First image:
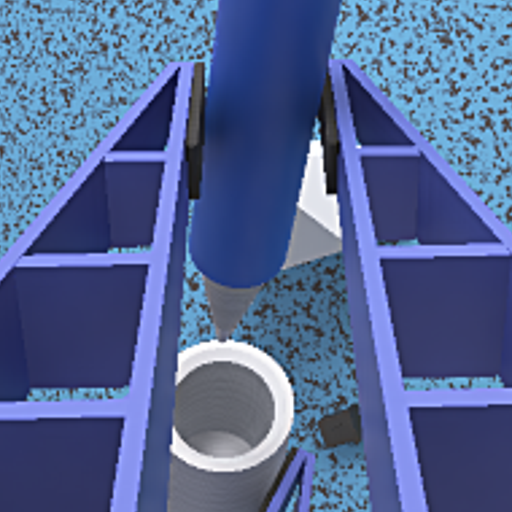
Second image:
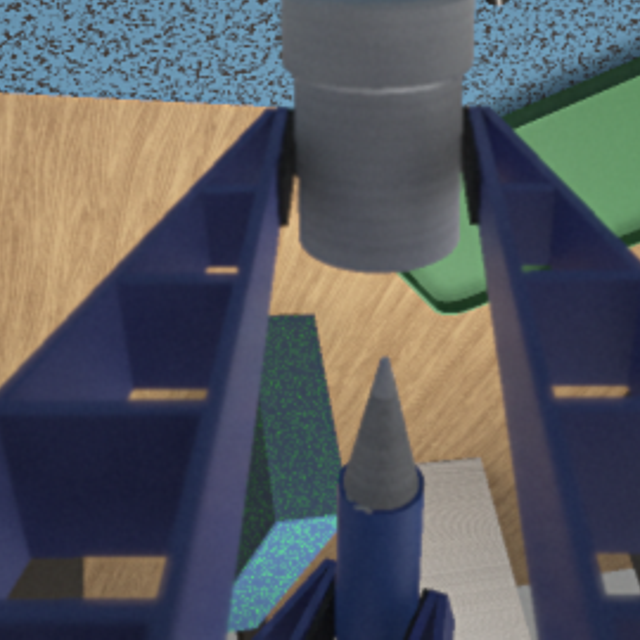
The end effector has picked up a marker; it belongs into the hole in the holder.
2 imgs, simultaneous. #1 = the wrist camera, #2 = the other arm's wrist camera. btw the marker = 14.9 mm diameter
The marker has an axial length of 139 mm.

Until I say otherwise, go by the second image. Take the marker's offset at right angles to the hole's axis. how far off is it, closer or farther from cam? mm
closer, 1.9 mm
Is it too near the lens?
Yes
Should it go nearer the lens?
No
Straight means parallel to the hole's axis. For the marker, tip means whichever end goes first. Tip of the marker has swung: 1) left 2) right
2
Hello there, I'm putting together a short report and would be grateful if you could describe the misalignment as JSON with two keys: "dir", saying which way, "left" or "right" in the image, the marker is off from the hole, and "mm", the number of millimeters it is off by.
{"dir": "right", "mm": 0.8}
